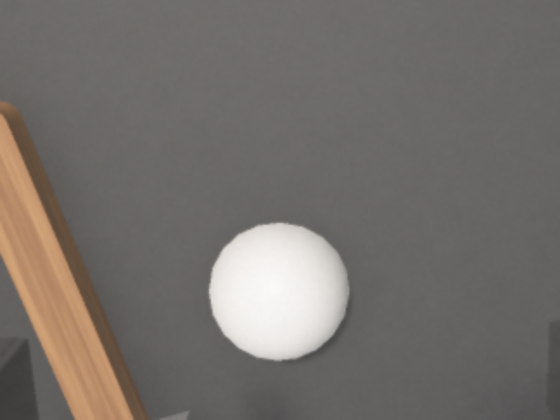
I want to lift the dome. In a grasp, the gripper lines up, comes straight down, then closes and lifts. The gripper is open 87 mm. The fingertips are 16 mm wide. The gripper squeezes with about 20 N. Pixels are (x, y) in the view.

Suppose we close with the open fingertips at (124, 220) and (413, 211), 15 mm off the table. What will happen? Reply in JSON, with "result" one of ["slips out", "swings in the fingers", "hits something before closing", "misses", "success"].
{"result": "misses"}
